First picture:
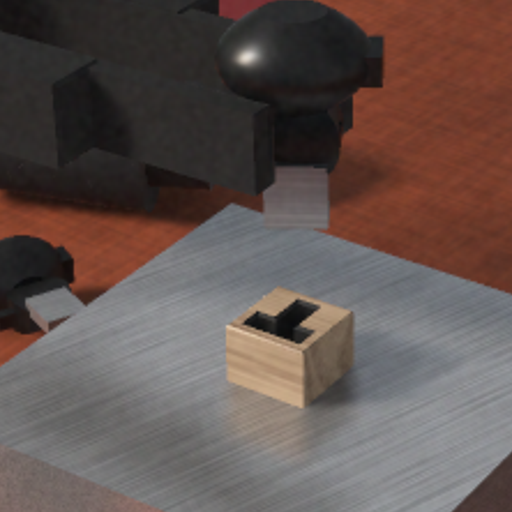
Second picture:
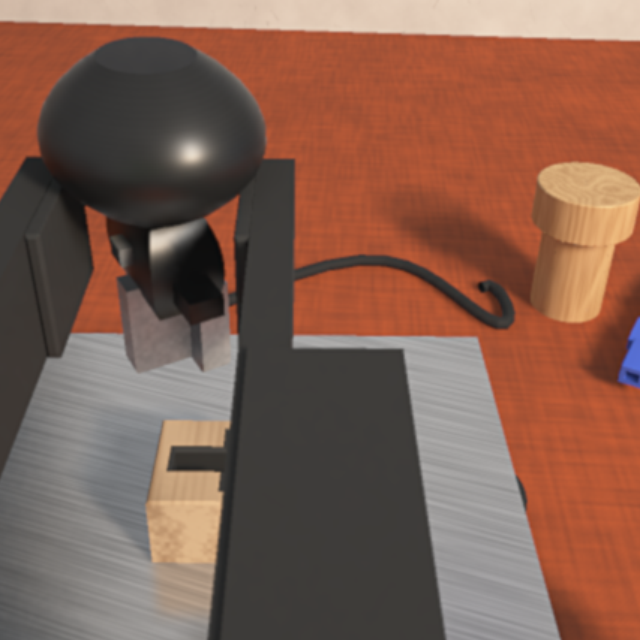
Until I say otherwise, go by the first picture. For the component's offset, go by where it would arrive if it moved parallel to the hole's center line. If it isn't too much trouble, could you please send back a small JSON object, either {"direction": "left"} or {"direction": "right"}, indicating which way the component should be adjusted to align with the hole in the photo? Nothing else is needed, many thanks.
{"direction": "left"}

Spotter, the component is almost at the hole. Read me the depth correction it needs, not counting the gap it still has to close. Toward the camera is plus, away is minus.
+4.8 mm

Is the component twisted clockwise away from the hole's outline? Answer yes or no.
No

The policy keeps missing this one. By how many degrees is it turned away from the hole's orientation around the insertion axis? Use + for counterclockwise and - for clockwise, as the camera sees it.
29°

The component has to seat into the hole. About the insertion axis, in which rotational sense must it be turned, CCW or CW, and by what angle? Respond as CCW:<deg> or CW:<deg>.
CW:29
